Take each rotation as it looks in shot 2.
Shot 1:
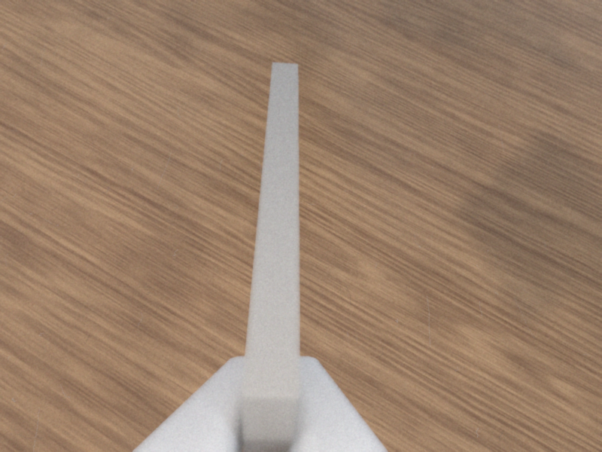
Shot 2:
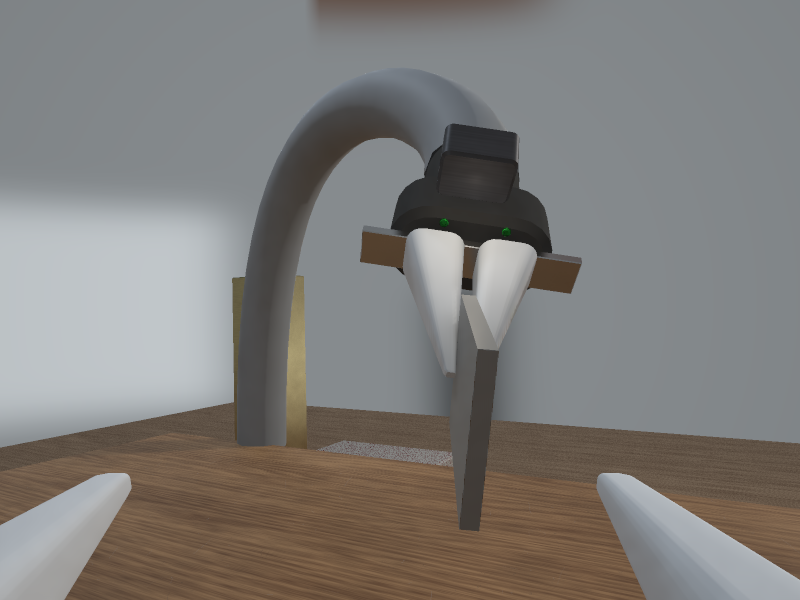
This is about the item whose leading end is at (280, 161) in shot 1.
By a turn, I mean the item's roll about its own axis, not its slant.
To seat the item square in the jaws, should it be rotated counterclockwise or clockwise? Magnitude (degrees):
4° clockwise
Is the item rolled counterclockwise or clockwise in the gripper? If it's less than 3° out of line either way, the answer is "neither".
counterclockwise
